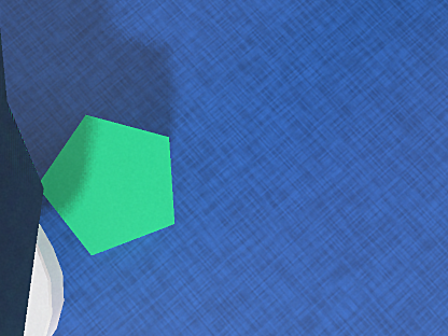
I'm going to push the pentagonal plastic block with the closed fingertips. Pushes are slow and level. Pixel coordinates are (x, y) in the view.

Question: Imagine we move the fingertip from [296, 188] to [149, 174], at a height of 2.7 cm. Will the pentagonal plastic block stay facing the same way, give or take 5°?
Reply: No.
